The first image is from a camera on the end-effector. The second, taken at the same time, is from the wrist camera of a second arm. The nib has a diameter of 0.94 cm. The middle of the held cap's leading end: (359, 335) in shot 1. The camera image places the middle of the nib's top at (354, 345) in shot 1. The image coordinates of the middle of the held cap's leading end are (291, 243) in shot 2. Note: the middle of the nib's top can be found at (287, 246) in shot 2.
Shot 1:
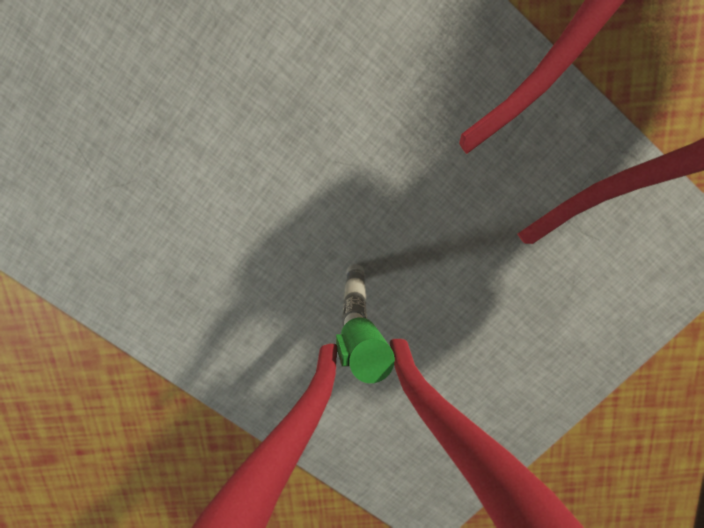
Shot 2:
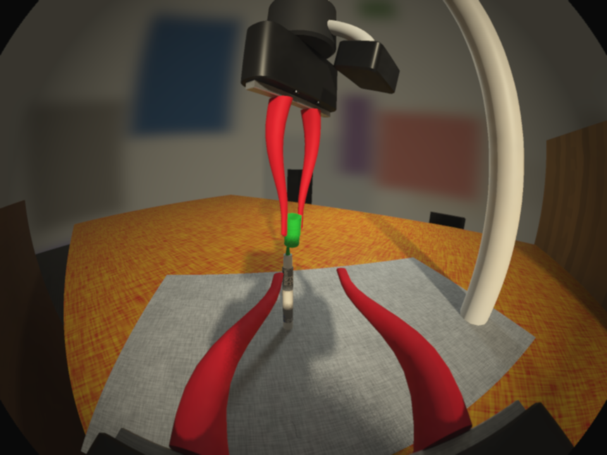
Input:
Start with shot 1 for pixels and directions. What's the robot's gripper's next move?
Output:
Tilt the held cap's rear end 8.0° left and 9.1° away from the camera, pivoting on its leading end. Shift the held cap 1.9 mm left and 6.3 mm away from the camera. Then push it straight on.
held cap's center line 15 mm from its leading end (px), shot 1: (365, 347)
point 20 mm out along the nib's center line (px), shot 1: (353, 371)
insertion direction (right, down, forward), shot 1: [0.01, -0.26, 0.97]
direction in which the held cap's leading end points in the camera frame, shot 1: [-0.13, -0.10, 0.99]
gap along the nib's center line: 4.2 mm
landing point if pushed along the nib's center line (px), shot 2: (291, 248)
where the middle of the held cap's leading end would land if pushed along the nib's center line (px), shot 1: (359, 330)
